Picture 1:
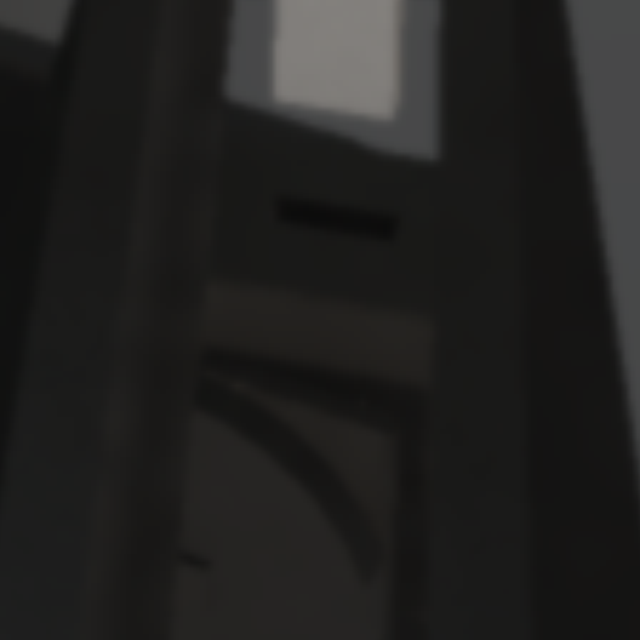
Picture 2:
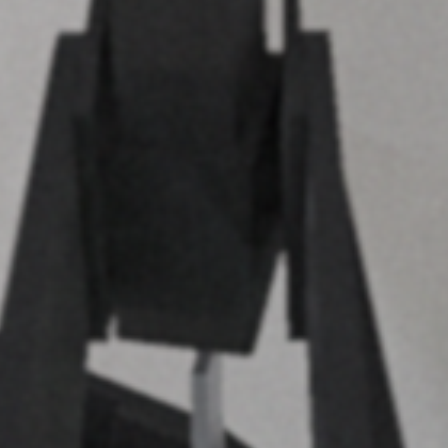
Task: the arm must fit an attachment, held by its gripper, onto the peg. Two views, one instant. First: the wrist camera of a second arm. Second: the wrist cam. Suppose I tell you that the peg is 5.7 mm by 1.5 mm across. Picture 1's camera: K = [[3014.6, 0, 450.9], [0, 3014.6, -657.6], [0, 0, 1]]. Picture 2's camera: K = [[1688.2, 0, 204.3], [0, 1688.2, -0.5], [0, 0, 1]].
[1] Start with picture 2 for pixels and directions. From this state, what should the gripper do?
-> It's lined up and straight, so push it straight on.

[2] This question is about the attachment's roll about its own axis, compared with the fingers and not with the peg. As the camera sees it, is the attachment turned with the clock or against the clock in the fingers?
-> with

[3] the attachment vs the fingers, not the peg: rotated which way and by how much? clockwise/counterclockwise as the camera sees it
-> clockwise, 11°
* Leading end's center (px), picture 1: [334, 218]
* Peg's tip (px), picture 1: [337, 100]
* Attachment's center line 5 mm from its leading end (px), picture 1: [332, 298]
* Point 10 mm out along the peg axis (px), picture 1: [333, 265]
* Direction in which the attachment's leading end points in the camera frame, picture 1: [0.03, -0.91, -0.41]
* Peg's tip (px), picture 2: [205, 350]
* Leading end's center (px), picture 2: [203, 287]
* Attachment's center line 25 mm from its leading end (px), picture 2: [194, 31]
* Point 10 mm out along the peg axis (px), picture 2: [202, 259]
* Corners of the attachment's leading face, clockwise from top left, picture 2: [157, 219], [287, 234], [254, 361], [111, 343]
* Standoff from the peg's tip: 7 mm
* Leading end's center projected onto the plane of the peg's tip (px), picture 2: [205, 350]
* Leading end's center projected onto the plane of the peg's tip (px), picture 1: [337, 100]

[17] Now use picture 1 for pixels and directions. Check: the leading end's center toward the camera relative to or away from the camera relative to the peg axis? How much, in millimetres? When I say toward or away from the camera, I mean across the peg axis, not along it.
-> 0 mm
